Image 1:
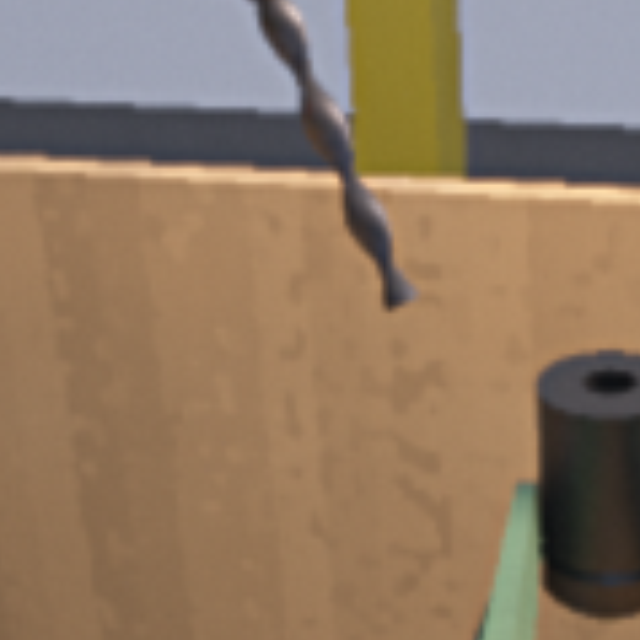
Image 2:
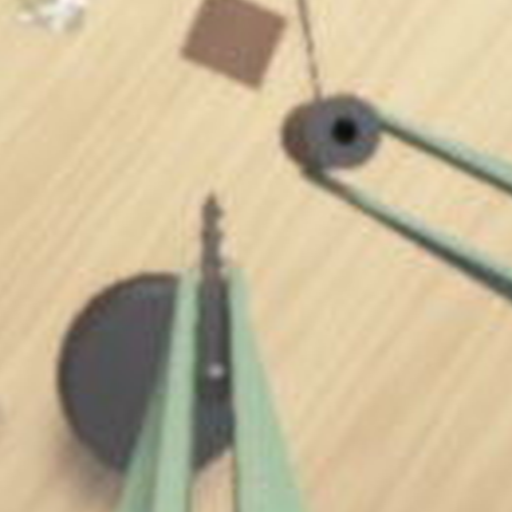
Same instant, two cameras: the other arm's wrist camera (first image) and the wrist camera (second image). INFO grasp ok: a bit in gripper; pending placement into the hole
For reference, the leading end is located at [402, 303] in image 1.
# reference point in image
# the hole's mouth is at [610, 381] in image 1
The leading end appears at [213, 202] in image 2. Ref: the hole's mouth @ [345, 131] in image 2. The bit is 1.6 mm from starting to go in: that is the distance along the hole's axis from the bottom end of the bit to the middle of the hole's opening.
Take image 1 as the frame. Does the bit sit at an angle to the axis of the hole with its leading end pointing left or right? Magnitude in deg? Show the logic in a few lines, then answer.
Leading end at [402, 303]
30 mm back along its center line: [300, 69]
If it were straight, that would be at [388, 55]
The difference has a component of 89.3 px left
At about 9.04 px/mm, that's 89.3 / 9.04 = 9.9 mm
Its back end leans asin(9.9 / 30) = 19° that way, so its leading end points right
So: Right, 19°
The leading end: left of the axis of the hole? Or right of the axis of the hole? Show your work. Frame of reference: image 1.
Leading end at [402, 303], hole at [610, 381]
Gap along the axis ≈ 1.6 mm
Pushed straight in, it lands at [402, 315]
Its miss has a component of 204.8 px left
Scale that way ≈ 8.86 px/mm
Offset = 204.8 / 8.86 = 23.1 mm
So: Left
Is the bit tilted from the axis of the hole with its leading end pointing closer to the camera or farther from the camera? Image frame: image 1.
Closer
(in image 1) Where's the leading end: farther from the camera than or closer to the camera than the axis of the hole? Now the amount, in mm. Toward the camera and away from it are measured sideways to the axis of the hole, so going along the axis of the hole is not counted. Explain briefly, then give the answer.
Image 1: leading end at [402, 303], hole at [610, 381]
Image 2: leading end at [213, 202], hole at [345, 131]
Let g be the gap along the axis, d the offset away from image 1's camera, and s the offset to the right in image 1
s ≈ -23.1 mm
In image 1 it looks 9.3 mm out along the axis: 0.9 g + 0.44 d + 0.04 s = 9.3
In image 2 it looks -27.0 mm out along the axis: 0.3 g - 0.83 d + 0.47 s = -27.0
Solving: g = 1.6 mm, d = 20.0 mm
So: Farther, 20.0 mm
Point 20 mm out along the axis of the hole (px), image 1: [610, 204]
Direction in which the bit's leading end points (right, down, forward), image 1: [0.33, 0.89, 0.30]
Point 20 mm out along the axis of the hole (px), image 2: [377, 127]
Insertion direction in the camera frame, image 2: [-0.20, 0.09, 0.98]
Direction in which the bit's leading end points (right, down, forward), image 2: [-0.03, -0.20, 0.98]
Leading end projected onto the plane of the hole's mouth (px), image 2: [212, 202]
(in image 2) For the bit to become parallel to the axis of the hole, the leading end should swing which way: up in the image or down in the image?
Down
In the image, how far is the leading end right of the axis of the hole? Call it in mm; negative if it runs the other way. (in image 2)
-27.1
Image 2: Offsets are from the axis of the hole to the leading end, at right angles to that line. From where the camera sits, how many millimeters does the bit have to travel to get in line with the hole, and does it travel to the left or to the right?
27.1 mm, to the right
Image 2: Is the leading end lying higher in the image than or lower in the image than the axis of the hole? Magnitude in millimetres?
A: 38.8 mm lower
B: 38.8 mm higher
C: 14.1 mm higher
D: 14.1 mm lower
D
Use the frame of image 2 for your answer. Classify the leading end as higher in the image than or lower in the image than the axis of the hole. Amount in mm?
Lower, 14.1 mm
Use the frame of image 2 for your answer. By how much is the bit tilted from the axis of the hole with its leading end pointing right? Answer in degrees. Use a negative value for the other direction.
9
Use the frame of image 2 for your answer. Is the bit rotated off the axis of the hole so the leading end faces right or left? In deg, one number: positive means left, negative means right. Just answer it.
-9
